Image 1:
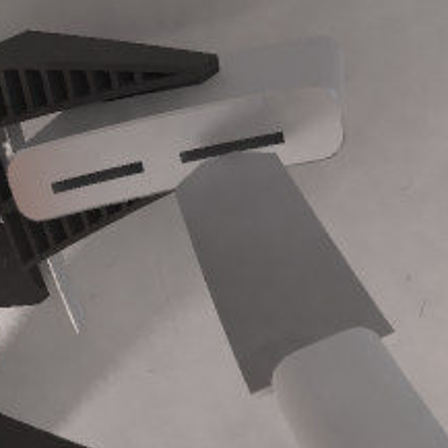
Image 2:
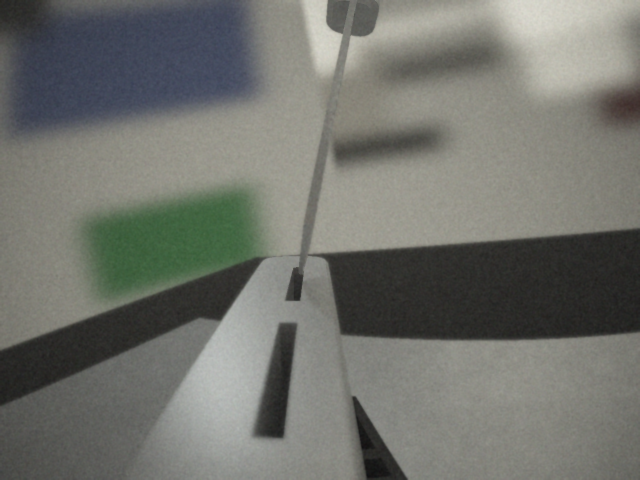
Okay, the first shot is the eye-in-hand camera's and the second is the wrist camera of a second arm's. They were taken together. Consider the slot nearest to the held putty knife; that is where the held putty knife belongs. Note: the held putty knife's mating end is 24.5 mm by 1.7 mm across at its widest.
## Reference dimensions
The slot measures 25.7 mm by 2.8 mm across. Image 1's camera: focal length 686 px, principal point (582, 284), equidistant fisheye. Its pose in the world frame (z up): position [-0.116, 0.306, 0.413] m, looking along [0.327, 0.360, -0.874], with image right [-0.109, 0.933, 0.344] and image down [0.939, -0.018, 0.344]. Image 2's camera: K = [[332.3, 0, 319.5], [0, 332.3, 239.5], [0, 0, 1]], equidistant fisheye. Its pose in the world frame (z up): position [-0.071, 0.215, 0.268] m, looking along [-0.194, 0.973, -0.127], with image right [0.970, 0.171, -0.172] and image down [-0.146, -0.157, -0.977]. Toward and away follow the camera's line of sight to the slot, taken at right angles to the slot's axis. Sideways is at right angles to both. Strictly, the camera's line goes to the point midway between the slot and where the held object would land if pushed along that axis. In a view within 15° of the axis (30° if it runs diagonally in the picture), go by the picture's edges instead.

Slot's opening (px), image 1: (231, 147)
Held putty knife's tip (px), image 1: (218, 158)
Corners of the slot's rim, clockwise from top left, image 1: (178, 152), (282, 131), (284, 142), (181, 163)
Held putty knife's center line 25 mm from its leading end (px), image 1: (243, 211)
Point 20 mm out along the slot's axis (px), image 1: (218, 178)
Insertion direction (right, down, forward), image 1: [-0.32, -0.50, 0.81]
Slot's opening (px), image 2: (296, 281)
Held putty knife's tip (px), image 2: (300, 273)
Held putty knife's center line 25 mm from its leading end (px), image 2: (321, 162)
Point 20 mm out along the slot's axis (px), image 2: (294, 188)
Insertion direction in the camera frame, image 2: [0.01, 0.99, 0.16]
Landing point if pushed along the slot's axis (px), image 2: (300, 285)
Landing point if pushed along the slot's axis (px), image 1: (220, 154)
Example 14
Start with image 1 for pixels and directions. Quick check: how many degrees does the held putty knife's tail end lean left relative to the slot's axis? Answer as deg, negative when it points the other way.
-21.6
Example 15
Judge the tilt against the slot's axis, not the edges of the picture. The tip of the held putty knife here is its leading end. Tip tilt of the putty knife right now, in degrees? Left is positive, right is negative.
+21.6°
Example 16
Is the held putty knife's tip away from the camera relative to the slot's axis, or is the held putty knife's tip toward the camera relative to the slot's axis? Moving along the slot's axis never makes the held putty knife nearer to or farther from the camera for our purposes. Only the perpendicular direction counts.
Away
